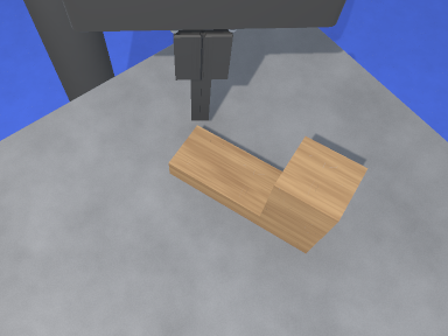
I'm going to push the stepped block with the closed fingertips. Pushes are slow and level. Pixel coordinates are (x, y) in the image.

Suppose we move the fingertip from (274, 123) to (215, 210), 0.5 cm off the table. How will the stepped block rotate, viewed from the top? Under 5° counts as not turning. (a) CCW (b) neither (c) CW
a

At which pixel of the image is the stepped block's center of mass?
(277, 190)
